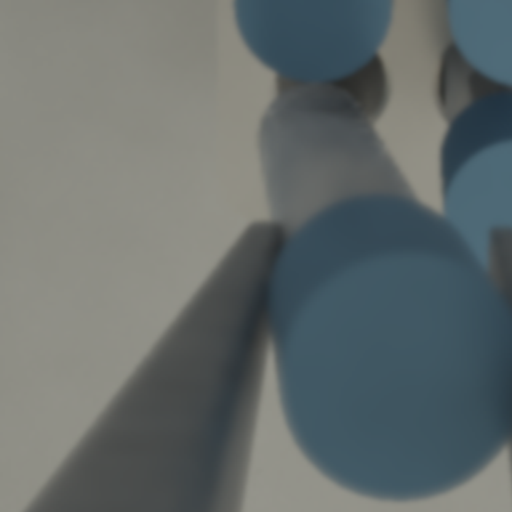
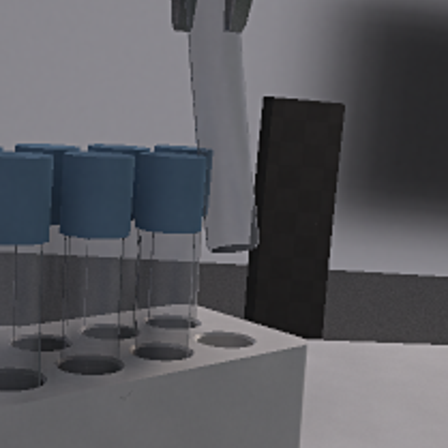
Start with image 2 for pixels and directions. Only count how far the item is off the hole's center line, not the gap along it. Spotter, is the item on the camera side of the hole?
Yes
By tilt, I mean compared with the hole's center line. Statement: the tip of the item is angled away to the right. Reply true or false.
true
